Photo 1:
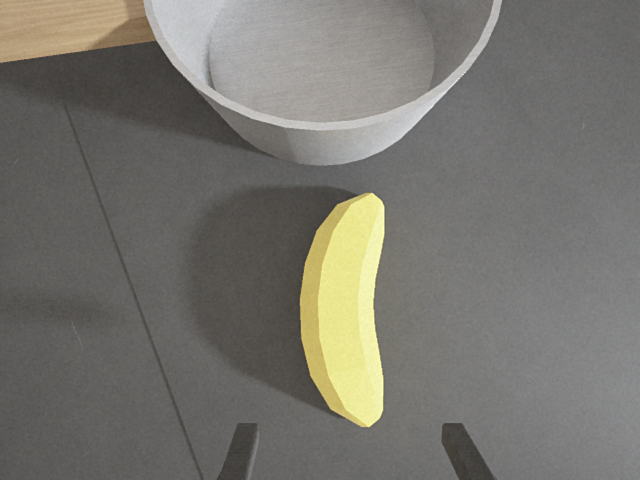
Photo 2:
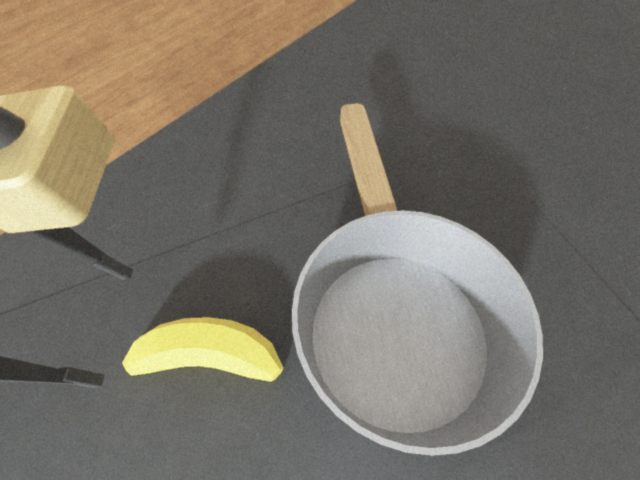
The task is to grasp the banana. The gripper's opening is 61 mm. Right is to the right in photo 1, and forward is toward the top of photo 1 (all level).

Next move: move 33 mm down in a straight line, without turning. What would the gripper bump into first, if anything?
Nothing
